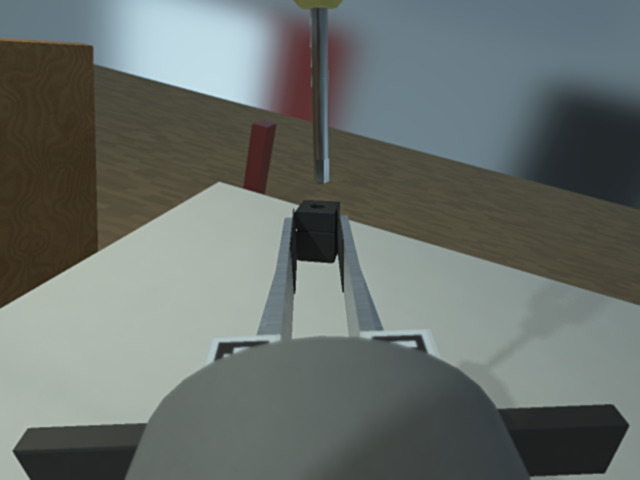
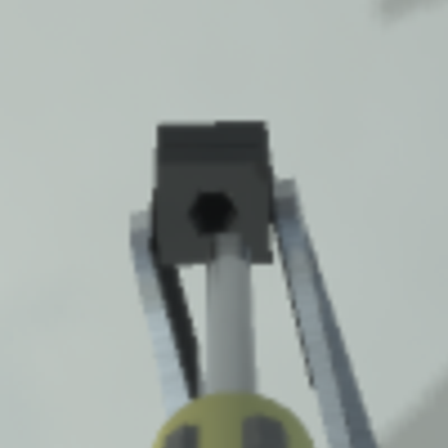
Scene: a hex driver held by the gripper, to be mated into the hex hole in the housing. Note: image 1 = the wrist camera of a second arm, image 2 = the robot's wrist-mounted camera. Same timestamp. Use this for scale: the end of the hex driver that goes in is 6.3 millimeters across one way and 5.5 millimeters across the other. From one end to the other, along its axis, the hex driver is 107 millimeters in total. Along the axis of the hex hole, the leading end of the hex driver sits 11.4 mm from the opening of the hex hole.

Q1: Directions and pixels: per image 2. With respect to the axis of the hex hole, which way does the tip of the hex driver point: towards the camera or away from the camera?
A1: towards
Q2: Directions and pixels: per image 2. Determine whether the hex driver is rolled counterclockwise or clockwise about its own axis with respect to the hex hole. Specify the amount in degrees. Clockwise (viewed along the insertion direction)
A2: 0 degrees
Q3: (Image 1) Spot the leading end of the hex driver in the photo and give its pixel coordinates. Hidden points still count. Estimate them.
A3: (321, 181)
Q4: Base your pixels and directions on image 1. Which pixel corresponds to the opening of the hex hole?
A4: (318, 205)
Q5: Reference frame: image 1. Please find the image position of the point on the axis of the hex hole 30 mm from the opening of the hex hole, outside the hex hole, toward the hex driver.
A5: (317, 135)
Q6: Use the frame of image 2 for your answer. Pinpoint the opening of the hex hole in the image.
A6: (214, 213)
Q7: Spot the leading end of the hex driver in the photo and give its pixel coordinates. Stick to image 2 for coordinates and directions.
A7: (228, 251)
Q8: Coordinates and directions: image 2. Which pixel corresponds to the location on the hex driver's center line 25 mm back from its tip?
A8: (229, 320)
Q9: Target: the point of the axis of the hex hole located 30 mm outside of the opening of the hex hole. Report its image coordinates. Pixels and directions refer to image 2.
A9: (214, 278)
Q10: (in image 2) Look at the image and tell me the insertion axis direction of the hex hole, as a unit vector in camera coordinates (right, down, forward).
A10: [-0.03, -0.47, 0.88]
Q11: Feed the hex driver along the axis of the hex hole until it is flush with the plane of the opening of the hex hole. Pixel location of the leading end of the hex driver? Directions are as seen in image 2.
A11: (227, 227)
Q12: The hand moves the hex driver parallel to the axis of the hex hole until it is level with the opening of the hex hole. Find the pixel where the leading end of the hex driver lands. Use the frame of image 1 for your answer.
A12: (321, 207)
